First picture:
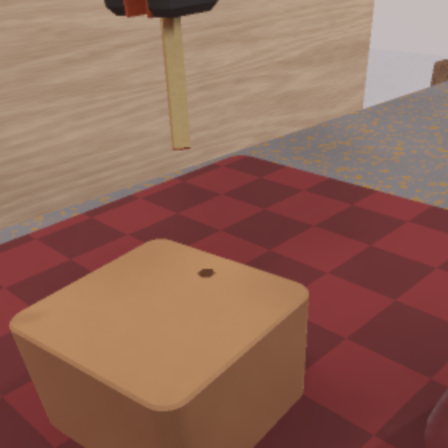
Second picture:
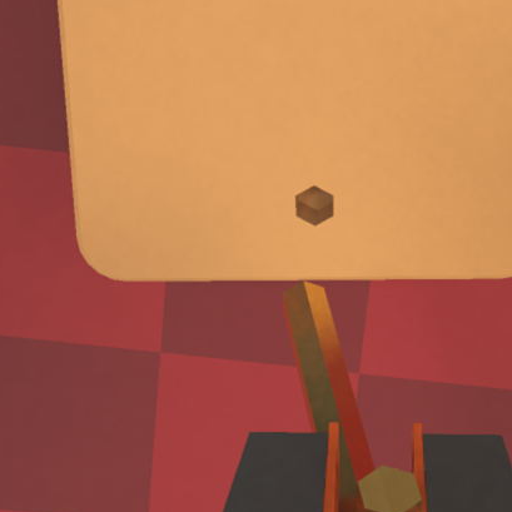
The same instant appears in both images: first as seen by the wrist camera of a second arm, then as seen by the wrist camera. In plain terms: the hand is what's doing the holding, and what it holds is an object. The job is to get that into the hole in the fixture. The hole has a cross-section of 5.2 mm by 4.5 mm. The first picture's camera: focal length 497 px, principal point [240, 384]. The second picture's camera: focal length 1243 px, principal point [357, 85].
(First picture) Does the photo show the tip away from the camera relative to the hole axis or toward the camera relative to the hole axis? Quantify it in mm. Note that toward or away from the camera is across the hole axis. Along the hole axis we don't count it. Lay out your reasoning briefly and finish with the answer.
The first picture: tip at [181, 149], hole at [206, 273]
The second picture: tip at [302, 297], hole at [314, 205]
Let g be the gap along the axis, d the offset away from the first picture's camera, and s the offset to the right in the first picture
s ≈ -2.8 mm
In the first picture it looks 27.6 mm out along the axis: 0.87 g + 0.49 d + 0.01 s = 27.6
In the second picture it looks 0.1 mm across the axis (right is positive): 0.79 d - 0.61 s = 0.1
Solving: g = 32.9 mm, d = -2.0 mm
=> toward, 2.0 mm

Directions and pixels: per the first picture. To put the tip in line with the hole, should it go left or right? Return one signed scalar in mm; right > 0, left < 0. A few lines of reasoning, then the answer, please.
Tip at [181, 149], hole at [206, 273]
Gap along the axis ≈ 32.7 mm
Pushed straight in, it lands at [196, 277]
Its miss has a component of 10.3 px left
Scale that way ≈ 3.69 px/mm
Offset = 10.3 / 3.69 = 2.8 mm
=> 2.8

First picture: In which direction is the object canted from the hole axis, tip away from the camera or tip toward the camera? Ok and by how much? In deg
toward, 20°

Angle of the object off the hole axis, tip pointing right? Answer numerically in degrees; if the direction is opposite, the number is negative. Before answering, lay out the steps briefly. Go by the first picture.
Tip at [181, 149]
20 mm back along its center line: [172, 44]
If it were straight, that would be at [169, 43]
The difference has a component of 2.7 px right
At about 4.9 px/mm, that's 2.7 / 4.9 = 0.6 mm
Its tail end leans asin(0.6 / 20) = 2° that way, so its tip points left
=> -2
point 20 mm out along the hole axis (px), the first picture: [199, 200]
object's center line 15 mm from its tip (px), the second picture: [333, 413]
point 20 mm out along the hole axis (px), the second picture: [304, 274]
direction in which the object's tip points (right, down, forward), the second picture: [-0.20, -0.50, 0.84]
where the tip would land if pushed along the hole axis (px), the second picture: [319, 179]

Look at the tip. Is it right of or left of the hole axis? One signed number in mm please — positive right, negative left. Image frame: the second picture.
0.1
